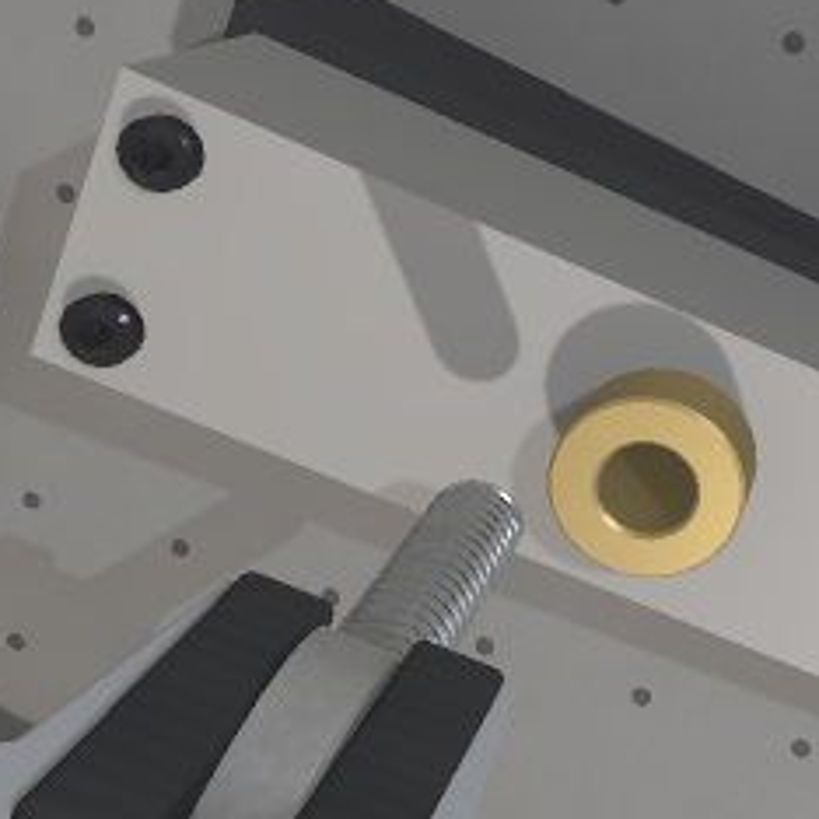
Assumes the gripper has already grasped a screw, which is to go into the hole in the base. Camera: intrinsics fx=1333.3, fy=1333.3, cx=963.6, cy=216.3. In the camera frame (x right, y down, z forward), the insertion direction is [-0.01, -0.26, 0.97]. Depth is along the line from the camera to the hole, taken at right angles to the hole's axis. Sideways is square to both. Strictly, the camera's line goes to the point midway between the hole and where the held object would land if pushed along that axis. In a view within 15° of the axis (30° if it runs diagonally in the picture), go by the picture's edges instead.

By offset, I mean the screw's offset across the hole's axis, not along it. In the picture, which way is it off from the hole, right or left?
left
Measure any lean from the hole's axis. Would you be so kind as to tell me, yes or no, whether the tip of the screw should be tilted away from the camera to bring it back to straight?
Yes
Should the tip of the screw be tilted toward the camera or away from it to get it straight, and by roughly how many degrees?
Away from the camera, 3°
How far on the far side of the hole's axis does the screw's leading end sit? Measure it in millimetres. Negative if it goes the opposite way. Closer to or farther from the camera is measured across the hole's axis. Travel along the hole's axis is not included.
7.0
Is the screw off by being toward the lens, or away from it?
Away from the lens, 7.0 mm.
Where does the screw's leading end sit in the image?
(477, 520)
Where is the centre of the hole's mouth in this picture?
(645, 490)
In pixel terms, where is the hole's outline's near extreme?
(669, 451)
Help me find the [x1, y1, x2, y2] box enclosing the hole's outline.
[595, 445, 695, 535]
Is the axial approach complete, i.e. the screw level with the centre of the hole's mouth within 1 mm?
no
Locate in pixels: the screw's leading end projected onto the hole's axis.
(632, 517)
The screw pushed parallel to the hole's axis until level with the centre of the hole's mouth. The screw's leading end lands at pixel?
(496, 493)
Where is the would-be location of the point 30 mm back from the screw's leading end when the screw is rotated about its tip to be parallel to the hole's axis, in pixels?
(309, 754)
